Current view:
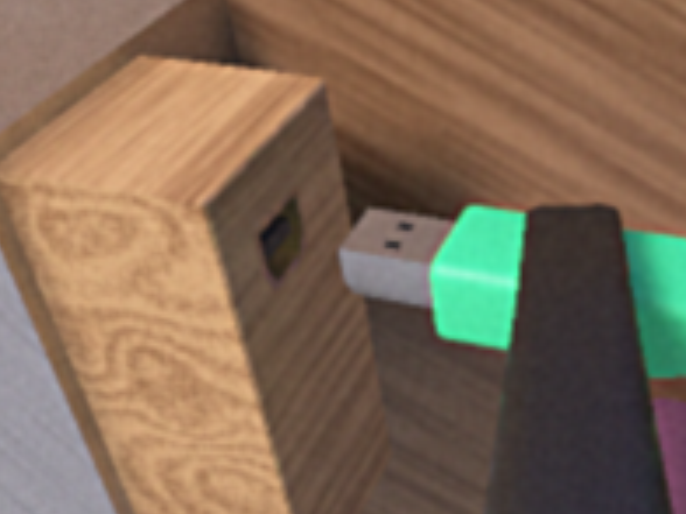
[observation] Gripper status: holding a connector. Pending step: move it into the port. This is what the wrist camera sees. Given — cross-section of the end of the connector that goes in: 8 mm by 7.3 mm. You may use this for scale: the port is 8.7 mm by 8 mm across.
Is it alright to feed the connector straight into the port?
Yes. It's lined up and straight, so guide it straight in.

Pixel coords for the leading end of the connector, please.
[357, 253]

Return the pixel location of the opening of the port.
[283, 240]

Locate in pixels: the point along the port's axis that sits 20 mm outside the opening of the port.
[440, 267]

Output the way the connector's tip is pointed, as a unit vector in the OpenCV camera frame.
[-0.95, -0.15, 0.26]

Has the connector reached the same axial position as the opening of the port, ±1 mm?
No

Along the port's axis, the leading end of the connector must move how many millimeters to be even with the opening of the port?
9.7 mm

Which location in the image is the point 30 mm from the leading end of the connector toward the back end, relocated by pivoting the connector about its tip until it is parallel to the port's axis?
[610, 296]

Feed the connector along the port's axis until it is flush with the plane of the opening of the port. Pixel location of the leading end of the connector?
[283, 240]
